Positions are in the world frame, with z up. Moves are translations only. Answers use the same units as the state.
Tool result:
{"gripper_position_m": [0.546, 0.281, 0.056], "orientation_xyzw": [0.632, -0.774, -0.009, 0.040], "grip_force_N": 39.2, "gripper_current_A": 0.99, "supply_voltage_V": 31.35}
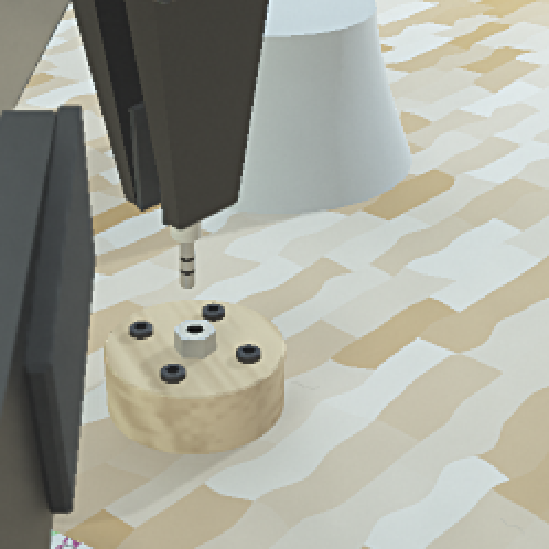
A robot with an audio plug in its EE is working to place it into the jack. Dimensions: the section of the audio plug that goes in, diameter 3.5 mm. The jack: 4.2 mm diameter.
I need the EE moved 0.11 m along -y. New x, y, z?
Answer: [0.546, 0.171, 0.056]

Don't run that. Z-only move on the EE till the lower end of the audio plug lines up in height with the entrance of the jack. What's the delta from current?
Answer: [0.000, 0.000, -0.012]
